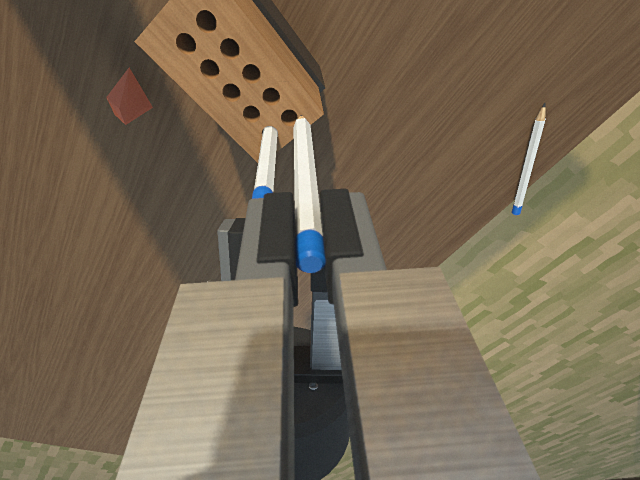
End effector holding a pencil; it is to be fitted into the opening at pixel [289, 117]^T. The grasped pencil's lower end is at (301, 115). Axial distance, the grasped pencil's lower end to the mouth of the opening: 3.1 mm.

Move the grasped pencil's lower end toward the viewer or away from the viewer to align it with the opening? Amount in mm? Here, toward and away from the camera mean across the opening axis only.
2.2 mm away

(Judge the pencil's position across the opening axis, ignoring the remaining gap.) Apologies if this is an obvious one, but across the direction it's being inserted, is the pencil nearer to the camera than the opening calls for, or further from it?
nearer

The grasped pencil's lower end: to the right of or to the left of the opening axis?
Right

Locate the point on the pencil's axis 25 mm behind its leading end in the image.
(302, 135)

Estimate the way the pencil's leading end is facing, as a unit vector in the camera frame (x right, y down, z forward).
[-0.06, -0.63, 0.77]

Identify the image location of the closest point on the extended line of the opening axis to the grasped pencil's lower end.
(289, 120)

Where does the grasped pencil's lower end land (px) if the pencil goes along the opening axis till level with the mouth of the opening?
(301, 113)

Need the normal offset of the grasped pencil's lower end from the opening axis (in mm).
6.5
